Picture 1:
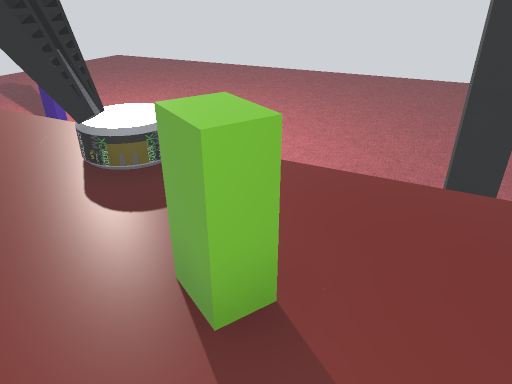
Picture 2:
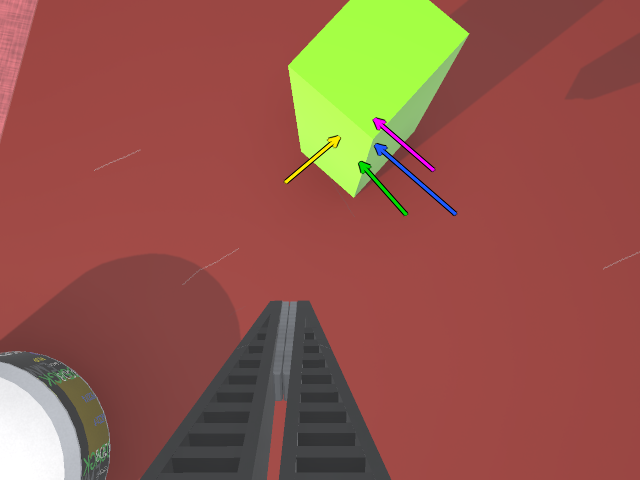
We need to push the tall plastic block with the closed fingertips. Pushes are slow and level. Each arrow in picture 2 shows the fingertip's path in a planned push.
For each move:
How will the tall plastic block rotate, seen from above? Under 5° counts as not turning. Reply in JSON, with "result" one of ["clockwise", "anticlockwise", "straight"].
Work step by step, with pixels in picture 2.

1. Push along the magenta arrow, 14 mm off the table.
Center of mass: (365, 106)
Path: (433, 169) to (375, 120)
Looking along the push, its line passes 8 mm right of the center of mass.
Pushing on the right turns it counterclockwise.
Answer: {"result": "anticlockwise"}
